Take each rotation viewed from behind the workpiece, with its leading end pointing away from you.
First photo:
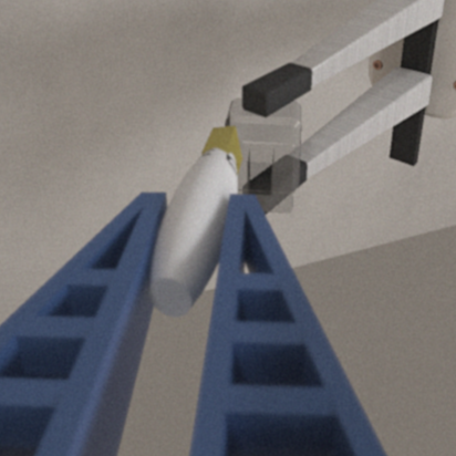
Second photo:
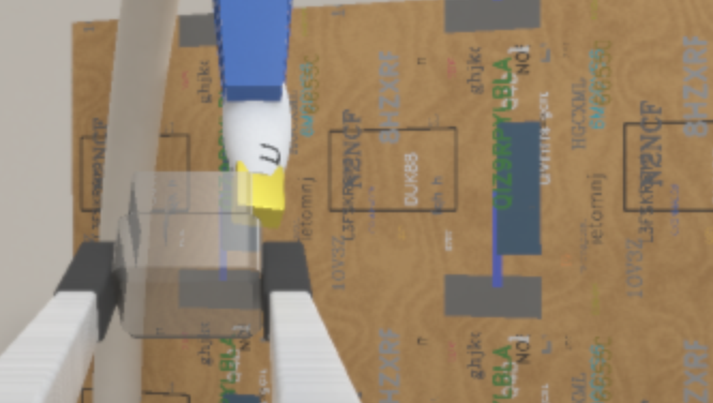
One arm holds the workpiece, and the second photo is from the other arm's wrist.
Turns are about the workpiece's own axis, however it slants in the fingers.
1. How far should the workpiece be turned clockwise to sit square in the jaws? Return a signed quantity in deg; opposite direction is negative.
10.5
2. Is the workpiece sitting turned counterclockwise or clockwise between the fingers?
counterclockwise
